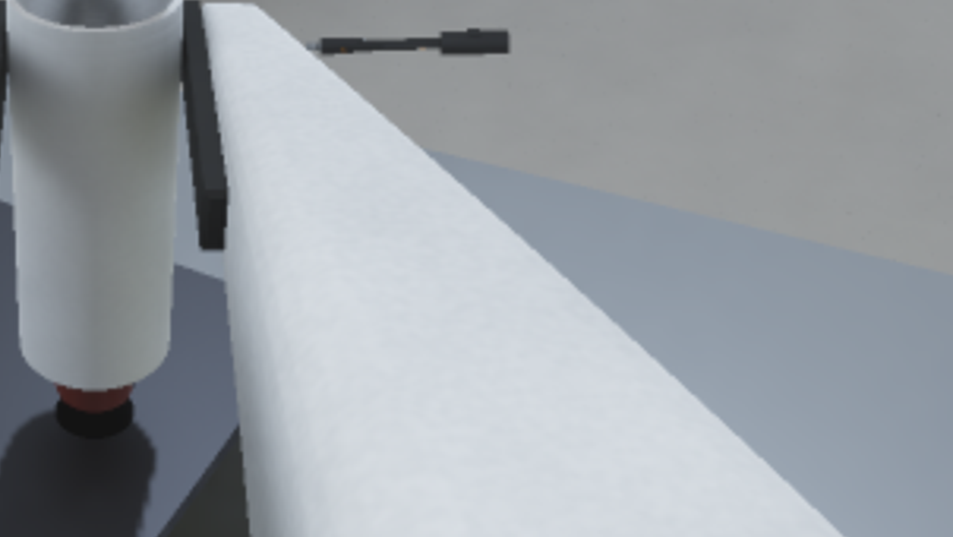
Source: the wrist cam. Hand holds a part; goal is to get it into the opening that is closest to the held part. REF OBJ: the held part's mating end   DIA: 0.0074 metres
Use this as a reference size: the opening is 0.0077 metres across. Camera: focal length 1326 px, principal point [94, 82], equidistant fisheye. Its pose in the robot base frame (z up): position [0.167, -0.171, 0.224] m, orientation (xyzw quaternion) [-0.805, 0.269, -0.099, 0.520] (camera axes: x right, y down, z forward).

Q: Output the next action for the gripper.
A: It's lined up and straight, so push it straight in.

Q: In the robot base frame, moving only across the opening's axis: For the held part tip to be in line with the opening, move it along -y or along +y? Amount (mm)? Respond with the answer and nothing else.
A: 0.0 mm

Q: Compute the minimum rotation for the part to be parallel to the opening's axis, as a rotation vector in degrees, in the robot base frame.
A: [0, 0, 0]

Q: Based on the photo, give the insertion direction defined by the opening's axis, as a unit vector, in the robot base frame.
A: [-0.06, 0.13, -0.99]

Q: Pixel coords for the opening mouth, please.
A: [94, 410]

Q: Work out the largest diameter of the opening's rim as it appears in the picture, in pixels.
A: 79 px

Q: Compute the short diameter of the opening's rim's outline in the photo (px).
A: 55 px

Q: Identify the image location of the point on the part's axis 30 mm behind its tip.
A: [94, 119]

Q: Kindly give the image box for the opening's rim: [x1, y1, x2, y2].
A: [55, 383, 134, 438]

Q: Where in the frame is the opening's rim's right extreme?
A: [134, 410]

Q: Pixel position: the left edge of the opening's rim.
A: [54, 410]

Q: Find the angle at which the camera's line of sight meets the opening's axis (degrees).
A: 45 deg

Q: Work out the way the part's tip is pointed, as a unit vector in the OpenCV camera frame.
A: [0.00, 0.86, 0.51]

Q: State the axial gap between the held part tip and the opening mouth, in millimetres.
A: 3.3 mm

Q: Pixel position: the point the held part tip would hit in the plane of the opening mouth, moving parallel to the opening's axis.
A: [94, 410]
